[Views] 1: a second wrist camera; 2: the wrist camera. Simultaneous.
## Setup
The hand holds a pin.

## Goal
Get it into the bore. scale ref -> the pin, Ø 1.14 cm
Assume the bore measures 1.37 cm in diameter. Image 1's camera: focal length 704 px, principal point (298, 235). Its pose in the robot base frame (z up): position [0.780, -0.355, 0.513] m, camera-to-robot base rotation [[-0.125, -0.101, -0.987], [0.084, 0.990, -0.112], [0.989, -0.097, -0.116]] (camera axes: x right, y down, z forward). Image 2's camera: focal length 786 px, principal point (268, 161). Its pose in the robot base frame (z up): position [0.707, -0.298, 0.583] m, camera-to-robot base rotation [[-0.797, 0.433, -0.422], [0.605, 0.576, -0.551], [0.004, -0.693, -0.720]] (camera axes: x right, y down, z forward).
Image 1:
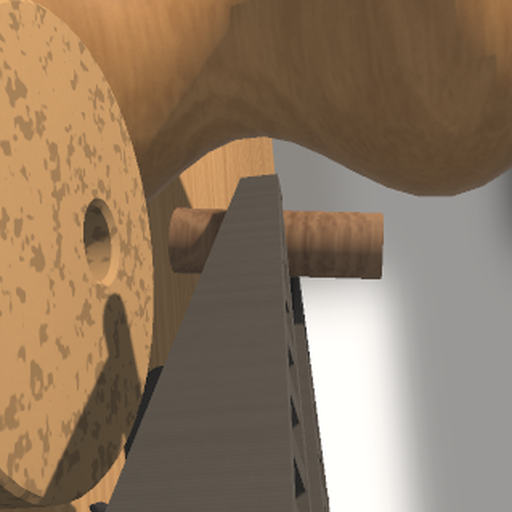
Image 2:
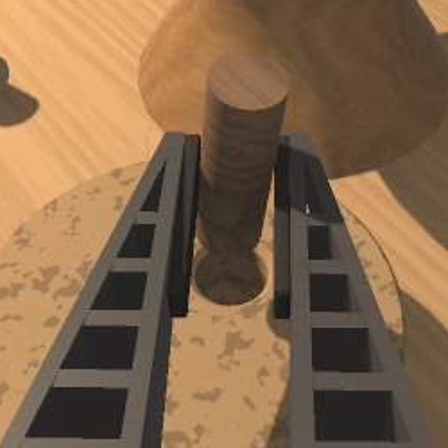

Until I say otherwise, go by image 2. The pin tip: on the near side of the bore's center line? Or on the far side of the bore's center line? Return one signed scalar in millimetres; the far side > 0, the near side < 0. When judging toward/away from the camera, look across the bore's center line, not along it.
-1

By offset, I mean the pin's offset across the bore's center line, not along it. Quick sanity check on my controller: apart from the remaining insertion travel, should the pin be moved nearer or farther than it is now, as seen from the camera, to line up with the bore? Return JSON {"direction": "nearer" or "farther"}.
{"direction": "farther"}

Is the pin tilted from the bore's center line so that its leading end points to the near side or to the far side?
far side

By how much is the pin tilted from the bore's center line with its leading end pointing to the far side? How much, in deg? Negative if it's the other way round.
4

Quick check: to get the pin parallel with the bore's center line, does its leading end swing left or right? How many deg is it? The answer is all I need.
6 degrees right

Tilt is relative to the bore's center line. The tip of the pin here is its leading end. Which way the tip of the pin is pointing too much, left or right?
It points too much to the left.
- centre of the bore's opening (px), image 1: (102, 242)
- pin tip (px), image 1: (177, 240)
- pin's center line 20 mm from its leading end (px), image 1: (290, 243)
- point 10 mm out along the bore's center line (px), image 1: (156, 236)
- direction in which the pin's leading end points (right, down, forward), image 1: [-1.00, -0.03, 0.08]
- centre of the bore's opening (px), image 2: (231, 271)
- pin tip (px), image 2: (228, 229)
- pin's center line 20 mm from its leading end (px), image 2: (238, 154)
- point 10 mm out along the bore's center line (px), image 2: (229, 237)
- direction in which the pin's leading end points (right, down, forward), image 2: [-0.12, 0.64, 0.76]
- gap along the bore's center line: 14 mm
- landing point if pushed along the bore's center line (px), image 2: (231, 277)
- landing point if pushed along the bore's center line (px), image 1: (100, 248)

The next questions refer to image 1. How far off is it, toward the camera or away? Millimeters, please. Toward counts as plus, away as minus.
+1 mm

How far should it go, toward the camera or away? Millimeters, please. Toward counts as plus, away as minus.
-1 mm

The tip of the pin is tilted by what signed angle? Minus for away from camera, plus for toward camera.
+2°

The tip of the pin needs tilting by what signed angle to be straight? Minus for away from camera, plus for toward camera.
-2°
